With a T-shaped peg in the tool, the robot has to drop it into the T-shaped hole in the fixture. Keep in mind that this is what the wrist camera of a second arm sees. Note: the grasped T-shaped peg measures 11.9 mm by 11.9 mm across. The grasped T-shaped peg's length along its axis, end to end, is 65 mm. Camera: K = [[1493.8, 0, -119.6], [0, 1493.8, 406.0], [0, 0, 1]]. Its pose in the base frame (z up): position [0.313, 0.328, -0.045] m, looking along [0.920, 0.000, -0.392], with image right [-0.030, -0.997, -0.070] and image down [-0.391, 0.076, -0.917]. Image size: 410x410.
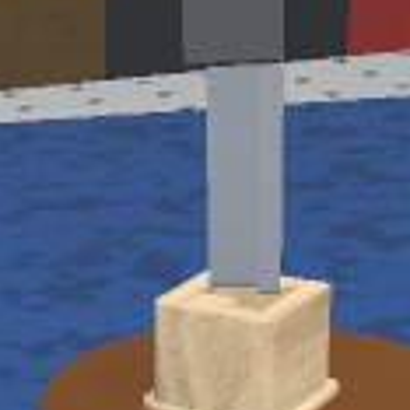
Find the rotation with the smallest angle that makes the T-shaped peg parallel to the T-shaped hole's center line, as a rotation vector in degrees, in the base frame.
[2, 1, 0]
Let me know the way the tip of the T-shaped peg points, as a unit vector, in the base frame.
[0.02, -0.03, -1.00]
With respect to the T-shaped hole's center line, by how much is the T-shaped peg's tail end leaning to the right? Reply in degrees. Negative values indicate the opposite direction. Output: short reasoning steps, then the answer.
Tip at (244, 283)
30 mm back along its center line: (245, 110)
If it were straight, that would be at (249, 108)
The difference has a component of 4.3 px to the left
At about 6.31 px/mm, that's 4.3 / 6.31 = 0.7 mm
Its tail end leans asin(0.7 / 30) = 1° that way, so its tip points to the right
=> -1
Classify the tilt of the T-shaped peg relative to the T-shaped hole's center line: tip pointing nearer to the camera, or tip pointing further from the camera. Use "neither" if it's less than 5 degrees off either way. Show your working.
If it were straight, the T-shaped peg would be seen about 71° from end-on
It's seen about 69° from end-on
Its tail end leans 71 - 69 = 2° nearer to the camera, so its tip points further from the camera
=> neither
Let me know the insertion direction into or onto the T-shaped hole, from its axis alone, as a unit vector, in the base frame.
[0.00, 0.00, -1.00]
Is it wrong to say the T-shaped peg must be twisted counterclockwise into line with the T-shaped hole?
Yes
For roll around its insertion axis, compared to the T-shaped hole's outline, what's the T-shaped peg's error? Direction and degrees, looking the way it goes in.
Counterclockwise 26°
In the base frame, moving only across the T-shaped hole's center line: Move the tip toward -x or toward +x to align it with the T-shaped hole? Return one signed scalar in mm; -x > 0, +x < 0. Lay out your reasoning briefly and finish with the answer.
Move to the right ≈ -0.2 mm, along [-0.25, -0.97, 0.00]
Move further from the camera ≈ -0.3 mm, along [0.97, -0.25, 0.00]
x: -0.2 × -0.25 + -0.3 × 0.97 = -0.2 mm
=> 0.2
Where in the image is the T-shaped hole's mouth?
(243, 293)
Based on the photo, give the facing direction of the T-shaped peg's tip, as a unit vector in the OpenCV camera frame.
[0.10, 0.91, 0.41]
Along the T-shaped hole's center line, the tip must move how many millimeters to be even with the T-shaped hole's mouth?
1.7 mm
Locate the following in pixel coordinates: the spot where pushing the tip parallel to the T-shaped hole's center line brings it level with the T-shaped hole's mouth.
(244, 292)
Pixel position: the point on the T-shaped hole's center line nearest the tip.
(243, 283)
